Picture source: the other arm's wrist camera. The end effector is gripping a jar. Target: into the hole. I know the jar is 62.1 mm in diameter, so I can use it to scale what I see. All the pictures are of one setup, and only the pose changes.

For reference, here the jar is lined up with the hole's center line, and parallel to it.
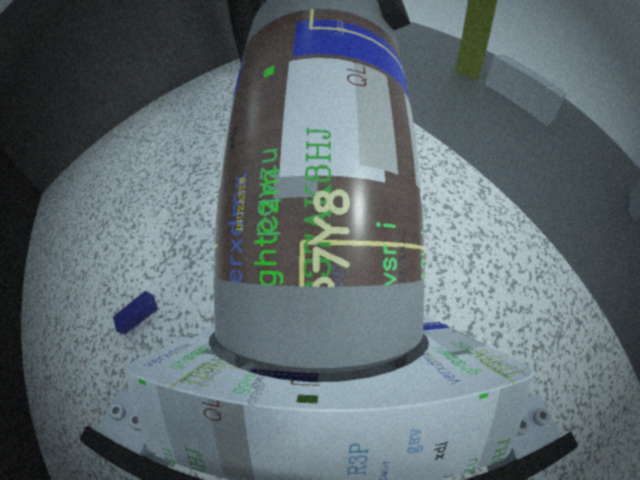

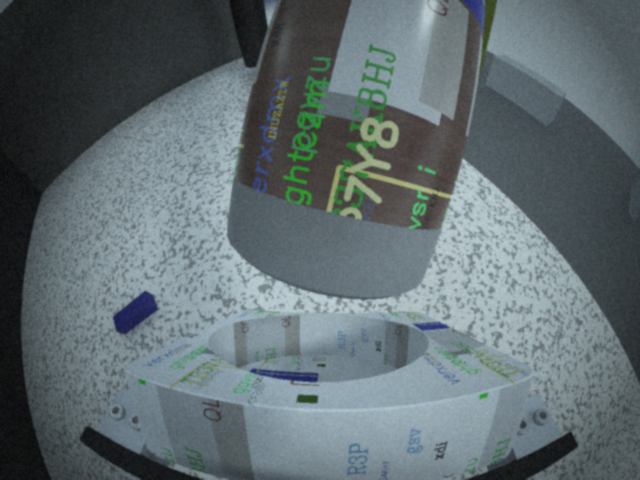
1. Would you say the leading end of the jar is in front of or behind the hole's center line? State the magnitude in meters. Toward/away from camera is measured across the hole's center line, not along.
behind, 0.002 m

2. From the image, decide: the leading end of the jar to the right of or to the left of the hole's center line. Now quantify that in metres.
right, 0.002 m

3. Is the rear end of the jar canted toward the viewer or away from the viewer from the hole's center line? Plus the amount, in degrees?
toward, 25°
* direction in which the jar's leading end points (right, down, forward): [-0.22, 0.93, 0.31]

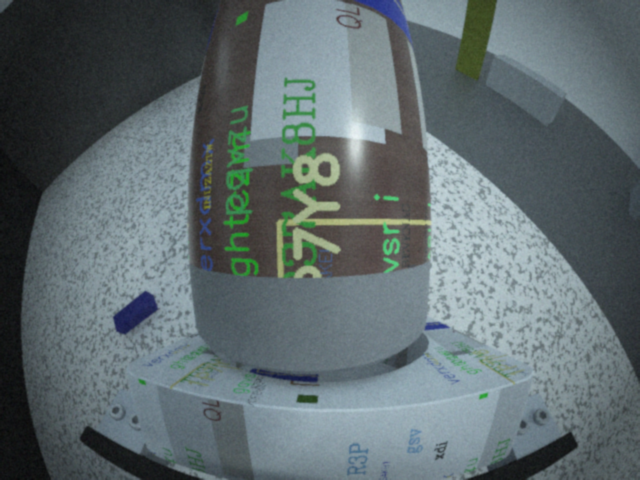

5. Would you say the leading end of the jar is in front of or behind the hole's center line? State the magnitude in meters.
in front, 0.007 m

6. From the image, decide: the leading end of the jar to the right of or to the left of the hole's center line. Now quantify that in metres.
left, 0.002 m

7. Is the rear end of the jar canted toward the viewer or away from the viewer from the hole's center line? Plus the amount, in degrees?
toward, 9°
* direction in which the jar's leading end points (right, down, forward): [0.01, 1.00, 0.04]
